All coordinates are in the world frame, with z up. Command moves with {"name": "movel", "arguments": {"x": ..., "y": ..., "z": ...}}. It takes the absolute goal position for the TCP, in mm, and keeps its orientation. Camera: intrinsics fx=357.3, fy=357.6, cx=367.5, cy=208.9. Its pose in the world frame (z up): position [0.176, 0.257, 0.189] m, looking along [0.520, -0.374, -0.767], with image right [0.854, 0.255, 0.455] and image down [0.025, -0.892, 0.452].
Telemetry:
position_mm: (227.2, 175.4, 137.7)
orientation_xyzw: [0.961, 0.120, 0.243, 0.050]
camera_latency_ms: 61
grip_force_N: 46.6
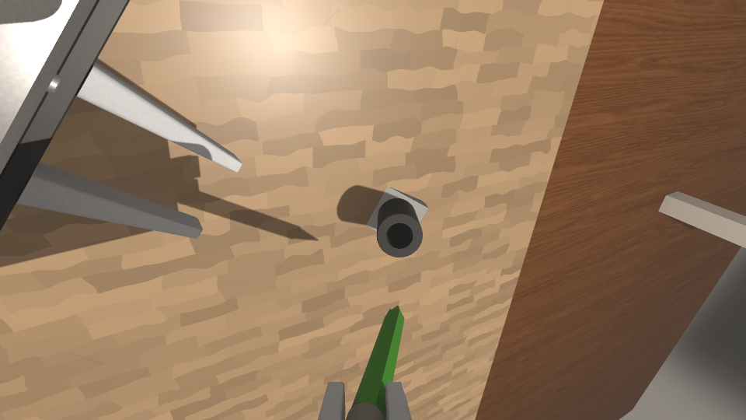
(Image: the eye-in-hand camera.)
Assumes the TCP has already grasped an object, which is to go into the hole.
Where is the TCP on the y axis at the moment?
175.4
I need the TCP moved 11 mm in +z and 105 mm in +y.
{"name": "movel", "arguments": {"x": 227.2, "y": 280.4, "z": 148.7}}
